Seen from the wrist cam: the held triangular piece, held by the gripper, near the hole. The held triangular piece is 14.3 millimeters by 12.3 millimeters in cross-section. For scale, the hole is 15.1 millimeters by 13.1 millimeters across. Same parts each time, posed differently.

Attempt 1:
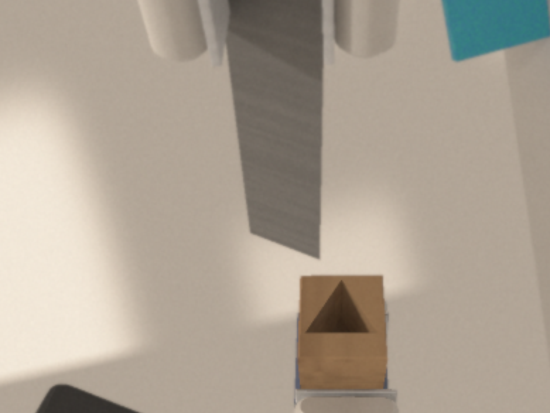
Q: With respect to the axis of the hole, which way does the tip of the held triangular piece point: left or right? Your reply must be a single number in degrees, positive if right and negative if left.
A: -2
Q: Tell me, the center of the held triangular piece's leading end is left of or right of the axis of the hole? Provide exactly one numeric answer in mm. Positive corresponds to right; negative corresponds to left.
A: -8.7
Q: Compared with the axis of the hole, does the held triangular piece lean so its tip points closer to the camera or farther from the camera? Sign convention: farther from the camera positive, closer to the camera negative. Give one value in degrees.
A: -1
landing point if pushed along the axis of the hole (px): (299, 289)

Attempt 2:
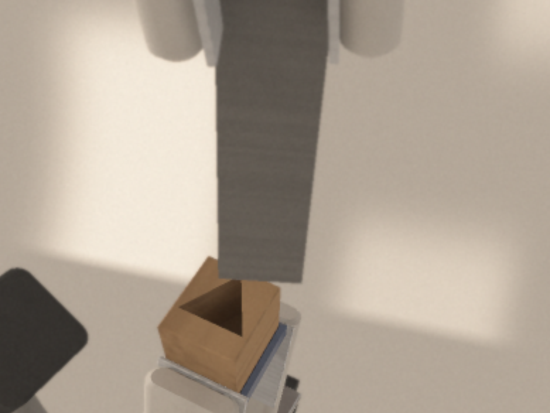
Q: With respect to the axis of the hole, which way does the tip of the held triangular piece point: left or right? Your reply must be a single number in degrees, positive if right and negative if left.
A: -3
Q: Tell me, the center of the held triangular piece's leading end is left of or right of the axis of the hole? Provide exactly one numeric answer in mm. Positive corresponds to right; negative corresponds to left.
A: 8.0
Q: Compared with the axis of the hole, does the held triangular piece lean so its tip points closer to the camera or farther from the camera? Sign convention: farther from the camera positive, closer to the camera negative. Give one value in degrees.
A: -13
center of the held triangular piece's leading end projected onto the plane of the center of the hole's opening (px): (260, 324)

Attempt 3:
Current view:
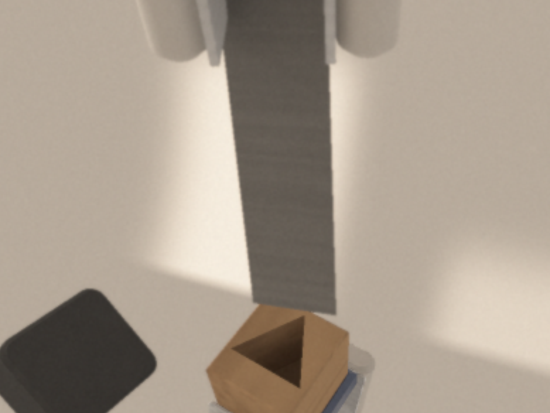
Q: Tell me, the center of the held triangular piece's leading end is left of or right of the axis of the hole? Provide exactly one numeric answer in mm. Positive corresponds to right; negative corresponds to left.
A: 5.0
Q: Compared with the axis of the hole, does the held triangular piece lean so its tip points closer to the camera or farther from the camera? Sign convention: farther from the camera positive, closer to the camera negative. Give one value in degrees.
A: -21
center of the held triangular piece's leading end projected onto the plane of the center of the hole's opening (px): (304, 334)

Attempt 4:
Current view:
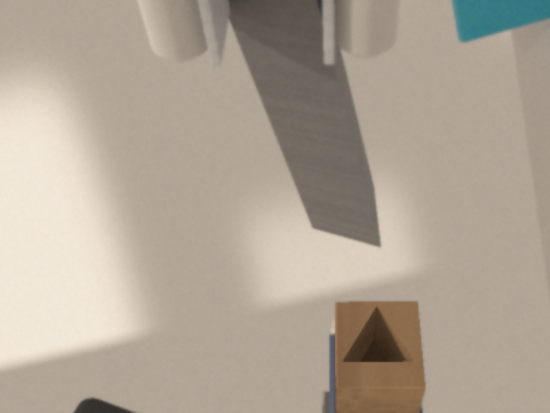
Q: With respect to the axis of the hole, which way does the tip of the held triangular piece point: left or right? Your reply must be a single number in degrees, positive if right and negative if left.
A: 12
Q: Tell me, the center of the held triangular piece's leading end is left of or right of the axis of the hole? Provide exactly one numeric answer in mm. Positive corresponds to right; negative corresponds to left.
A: -6.0
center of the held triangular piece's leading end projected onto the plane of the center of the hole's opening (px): (353, 289)

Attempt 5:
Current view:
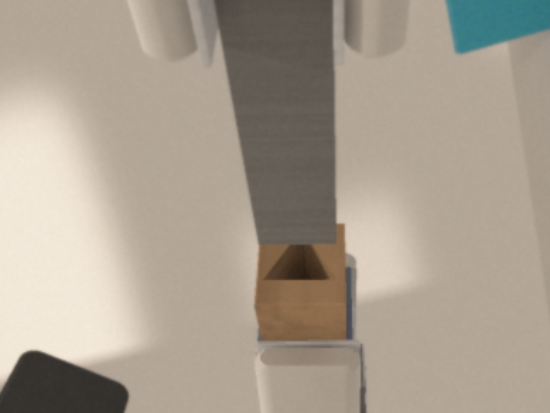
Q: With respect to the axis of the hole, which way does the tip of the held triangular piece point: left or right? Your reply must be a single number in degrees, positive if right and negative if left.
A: 0
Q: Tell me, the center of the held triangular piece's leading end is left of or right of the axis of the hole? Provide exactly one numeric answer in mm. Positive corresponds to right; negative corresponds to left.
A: 0.0
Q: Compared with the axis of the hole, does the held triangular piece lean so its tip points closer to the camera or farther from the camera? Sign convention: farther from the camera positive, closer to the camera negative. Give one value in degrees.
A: 0
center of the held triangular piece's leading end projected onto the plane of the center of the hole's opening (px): (301, 261)

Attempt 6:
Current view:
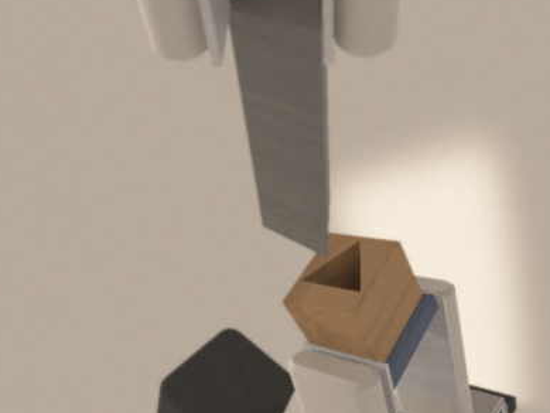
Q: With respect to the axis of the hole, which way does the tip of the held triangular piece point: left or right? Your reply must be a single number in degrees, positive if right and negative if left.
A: -15
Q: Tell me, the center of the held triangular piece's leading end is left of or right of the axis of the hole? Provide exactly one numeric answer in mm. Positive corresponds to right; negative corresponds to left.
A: -1.6
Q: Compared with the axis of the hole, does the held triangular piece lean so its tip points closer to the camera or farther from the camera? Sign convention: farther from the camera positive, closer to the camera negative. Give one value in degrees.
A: 18
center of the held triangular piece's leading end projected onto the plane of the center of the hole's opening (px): (334, 277)

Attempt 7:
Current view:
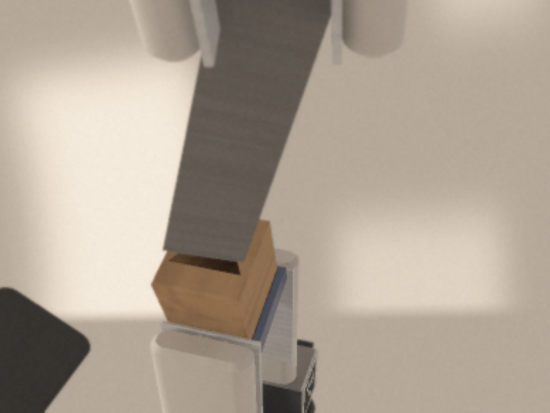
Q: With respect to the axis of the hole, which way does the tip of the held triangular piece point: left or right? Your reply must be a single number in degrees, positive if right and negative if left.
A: -21
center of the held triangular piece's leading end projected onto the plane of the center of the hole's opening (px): (214, 272)

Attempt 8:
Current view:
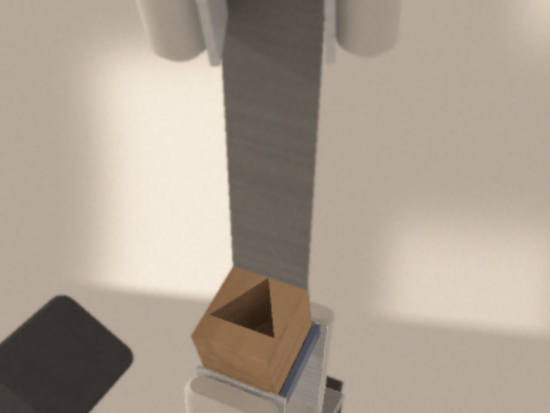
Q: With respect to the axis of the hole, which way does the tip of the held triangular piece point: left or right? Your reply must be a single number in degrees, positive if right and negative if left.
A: -7
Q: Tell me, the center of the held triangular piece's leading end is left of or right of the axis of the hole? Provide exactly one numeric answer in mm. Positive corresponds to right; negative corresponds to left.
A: 7.0
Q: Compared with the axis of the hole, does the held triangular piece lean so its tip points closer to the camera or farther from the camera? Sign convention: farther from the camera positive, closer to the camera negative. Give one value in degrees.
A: -10
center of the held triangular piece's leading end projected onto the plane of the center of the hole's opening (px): (288, 325)
